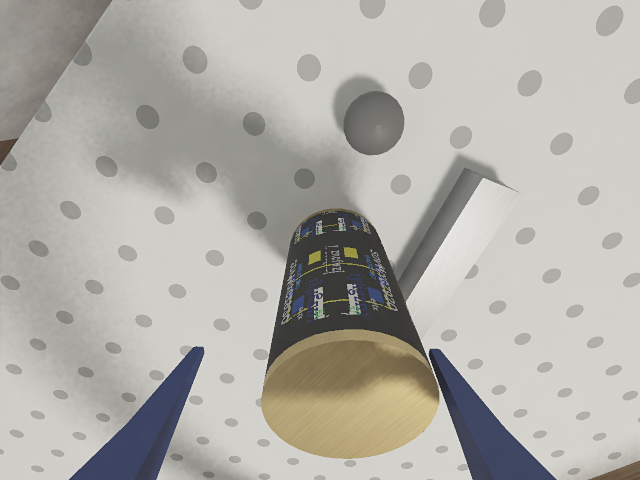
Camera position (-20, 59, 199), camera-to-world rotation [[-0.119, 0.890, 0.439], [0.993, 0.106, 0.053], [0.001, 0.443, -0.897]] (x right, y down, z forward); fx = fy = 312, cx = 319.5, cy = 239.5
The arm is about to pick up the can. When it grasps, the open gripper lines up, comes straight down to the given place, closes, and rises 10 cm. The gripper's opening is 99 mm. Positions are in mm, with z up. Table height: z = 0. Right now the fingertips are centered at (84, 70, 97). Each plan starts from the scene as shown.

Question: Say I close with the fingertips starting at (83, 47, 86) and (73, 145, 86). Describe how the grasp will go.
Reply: It's held firmly, and lifts cleanly.

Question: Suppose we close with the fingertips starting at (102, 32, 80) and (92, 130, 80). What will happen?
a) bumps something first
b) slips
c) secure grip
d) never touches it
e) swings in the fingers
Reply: c

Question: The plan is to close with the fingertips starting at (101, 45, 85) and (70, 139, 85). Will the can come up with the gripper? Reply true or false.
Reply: true

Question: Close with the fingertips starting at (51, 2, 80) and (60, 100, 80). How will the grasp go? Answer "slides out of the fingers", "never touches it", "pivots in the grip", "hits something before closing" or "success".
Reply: hits something before closing

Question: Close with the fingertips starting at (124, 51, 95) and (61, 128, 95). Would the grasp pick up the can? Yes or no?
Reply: Yes

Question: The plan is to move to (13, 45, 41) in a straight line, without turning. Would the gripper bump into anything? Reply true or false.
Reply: false

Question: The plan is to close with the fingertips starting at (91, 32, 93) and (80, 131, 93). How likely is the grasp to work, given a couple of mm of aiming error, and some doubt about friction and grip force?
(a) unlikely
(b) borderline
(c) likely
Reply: c

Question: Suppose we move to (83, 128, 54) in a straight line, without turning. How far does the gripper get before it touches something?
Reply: About 37 mm

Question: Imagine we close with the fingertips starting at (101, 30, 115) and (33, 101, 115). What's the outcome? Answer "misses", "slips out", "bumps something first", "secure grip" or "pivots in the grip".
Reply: slips out

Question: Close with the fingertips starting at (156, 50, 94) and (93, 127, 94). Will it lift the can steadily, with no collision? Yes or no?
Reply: No
